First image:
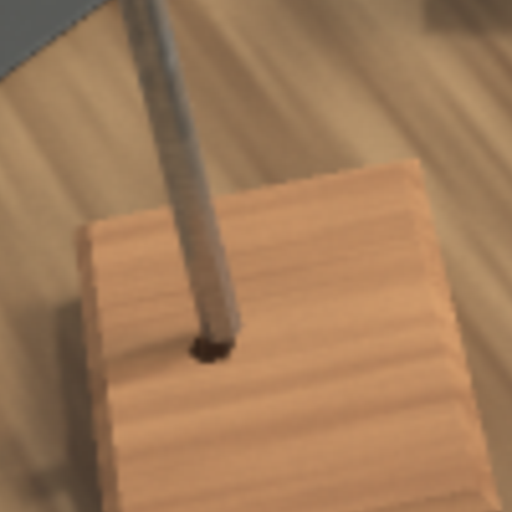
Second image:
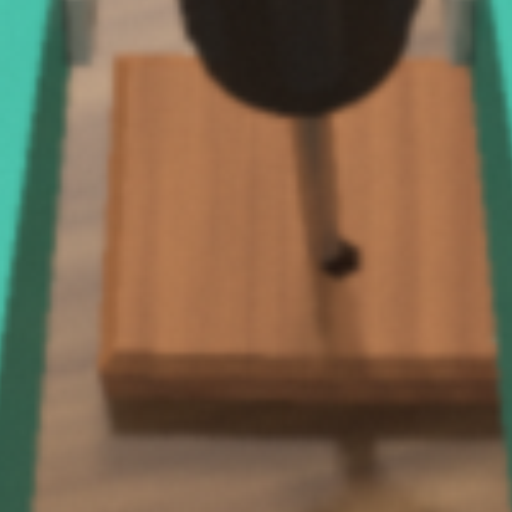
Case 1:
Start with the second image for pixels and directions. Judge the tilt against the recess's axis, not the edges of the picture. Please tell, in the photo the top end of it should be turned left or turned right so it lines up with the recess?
right
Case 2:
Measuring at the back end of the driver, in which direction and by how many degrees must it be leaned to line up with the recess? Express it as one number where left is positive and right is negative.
-3°
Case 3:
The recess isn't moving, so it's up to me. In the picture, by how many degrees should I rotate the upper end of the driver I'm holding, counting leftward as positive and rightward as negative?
-3°
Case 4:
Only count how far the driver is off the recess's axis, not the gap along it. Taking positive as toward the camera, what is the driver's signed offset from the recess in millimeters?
-1.1 mm
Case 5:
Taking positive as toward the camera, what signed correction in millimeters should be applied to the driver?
+1.1 mm
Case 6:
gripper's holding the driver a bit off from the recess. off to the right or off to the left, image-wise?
to the left
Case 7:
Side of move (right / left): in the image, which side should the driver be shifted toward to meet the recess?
Right
